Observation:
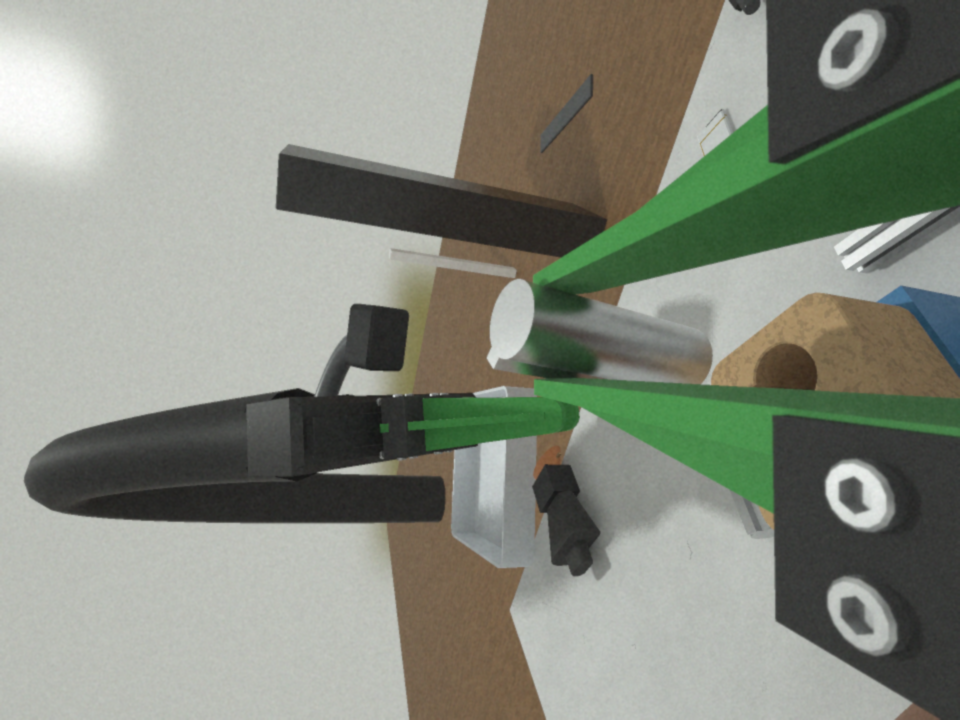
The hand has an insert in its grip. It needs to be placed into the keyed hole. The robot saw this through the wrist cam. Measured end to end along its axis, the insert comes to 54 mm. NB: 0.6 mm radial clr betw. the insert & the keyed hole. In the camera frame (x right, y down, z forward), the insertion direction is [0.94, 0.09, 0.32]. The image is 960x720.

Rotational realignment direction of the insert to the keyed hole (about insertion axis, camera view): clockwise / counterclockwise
clockwise
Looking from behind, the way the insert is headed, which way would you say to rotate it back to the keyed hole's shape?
Clockwise.
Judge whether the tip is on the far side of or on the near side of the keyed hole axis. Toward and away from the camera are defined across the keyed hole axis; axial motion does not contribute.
Far side
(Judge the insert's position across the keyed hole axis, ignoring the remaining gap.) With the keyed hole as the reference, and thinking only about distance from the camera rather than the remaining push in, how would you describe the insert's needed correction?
Closer to the camera
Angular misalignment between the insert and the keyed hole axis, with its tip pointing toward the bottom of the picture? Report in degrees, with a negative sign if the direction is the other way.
+5
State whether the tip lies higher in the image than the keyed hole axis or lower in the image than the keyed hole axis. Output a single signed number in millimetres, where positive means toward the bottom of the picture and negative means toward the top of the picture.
-1.9
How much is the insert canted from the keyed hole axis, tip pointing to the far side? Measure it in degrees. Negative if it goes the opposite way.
+9
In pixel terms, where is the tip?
(683, 359)
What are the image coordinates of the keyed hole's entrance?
(783, 377)
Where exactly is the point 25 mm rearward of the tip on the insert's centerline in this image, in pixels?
(612, 343)
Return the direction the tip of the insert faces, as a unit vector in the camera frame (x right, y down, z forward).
[0.87, 0.17, 0.46]
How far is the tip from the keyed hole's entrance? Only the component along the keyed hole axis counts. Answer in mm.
28.8 mm
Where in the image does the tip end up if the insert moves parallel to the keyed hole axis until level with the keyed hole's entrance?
(766, 368)
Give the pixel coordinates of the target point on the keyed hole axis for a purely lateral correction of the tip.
(697, 368)
